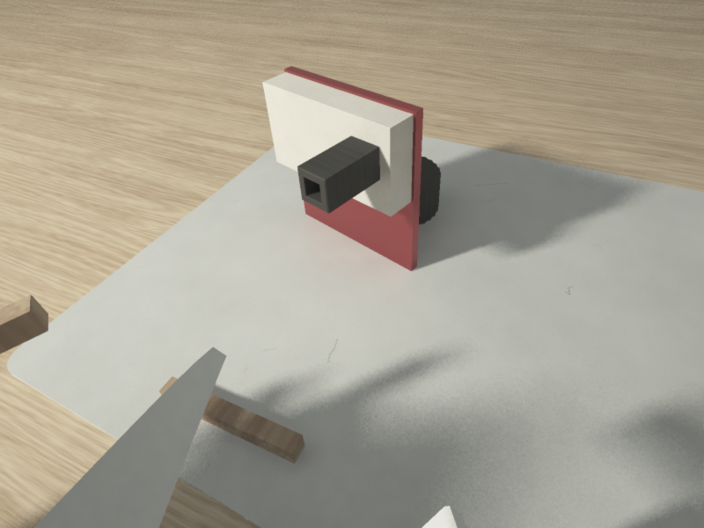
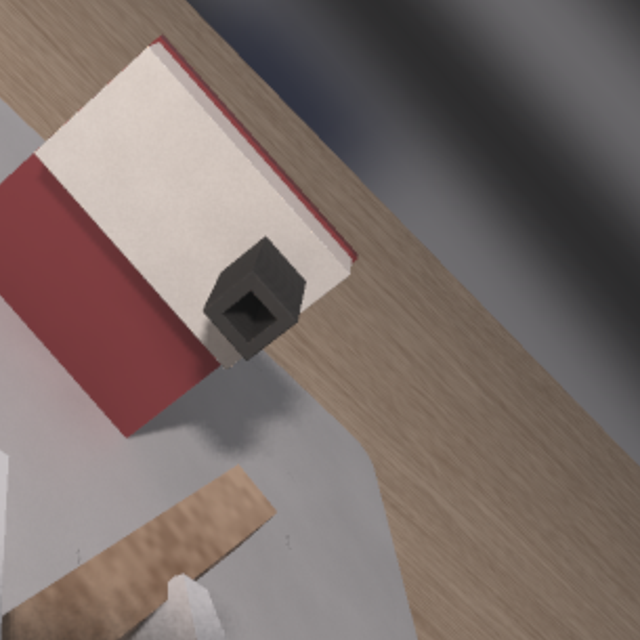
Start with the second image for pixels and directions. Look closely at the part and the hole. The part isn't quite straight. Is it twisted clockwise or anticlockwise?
anticlockwise
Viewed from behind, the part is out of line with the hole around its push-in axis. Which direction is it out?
Counterclockwise
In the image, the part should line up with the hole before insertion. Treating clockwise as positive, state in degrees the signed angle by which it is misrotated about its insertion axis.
-7°
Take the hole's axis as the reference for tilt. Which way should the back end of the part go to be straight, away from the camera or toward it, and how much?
Away from the camera, 4 degrees.
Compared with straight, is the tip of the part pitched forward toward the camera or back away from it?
The tip is pitched back away from the camera.
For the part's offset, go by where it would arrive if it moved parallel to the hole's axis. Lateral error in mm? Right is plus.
6.6 mm
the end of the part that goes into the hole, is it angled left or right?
right
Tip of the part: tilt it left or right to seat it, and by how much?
Left by 20°
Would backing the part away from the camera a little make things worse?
No
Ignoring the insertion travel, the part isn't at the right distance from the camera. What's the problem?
It's too close to the camera.
